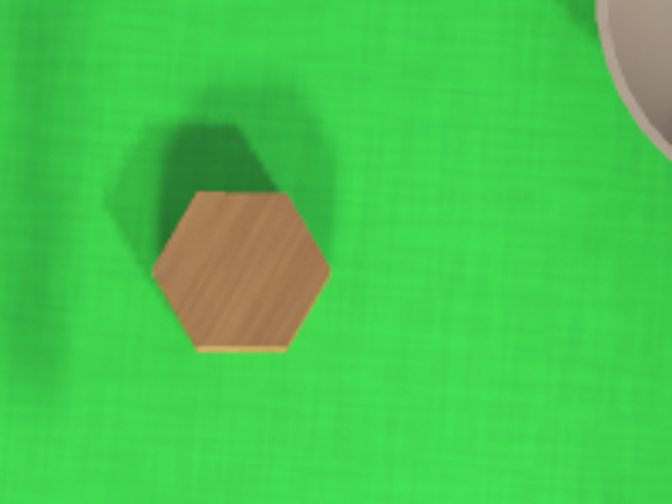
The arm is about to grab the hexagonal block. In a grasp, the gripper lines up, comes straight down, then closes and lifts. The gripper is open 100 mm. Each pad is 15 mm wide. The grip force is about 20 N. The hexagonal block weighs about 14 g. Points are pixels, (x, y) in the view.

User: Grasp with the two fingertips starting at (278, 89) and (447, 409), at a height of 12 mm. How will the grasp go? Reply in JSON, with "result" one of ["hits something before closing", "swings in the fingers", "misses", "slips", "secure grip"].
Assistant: {"result": "misses"}
